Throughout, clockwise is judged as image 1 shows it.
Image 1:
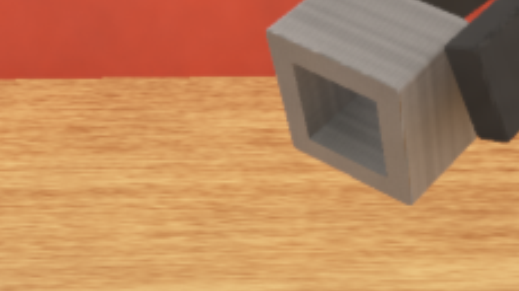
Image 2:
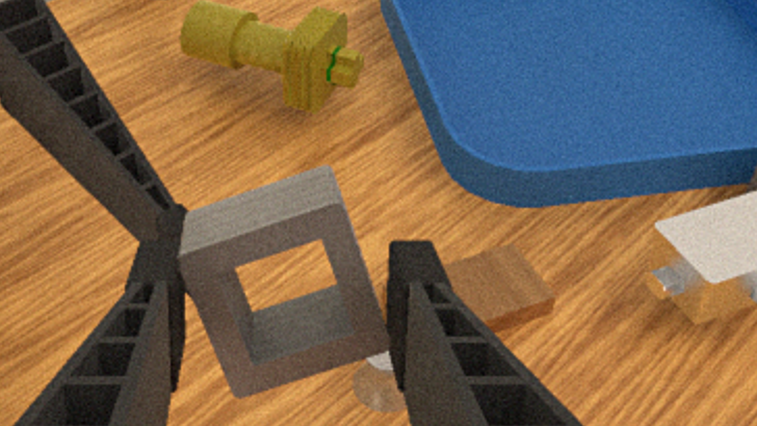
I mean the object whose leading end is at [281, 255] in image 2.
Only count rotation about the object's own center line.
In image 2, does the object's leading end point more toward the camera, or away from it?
away
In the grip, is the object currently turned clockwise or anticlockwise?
clockwise
